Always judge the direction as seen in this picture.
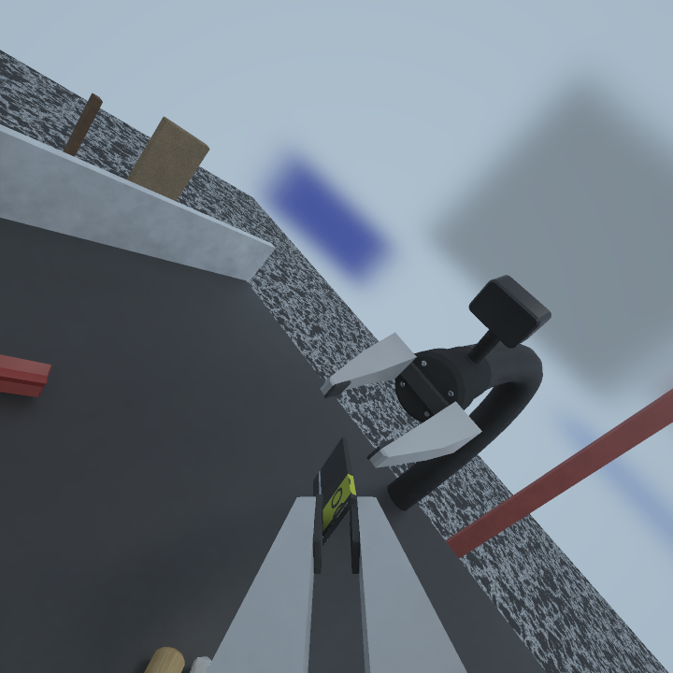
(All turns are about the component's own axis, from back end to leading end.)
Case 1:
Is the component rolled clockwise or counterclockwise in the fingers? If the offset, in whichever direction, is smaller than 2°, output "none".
Clockwise
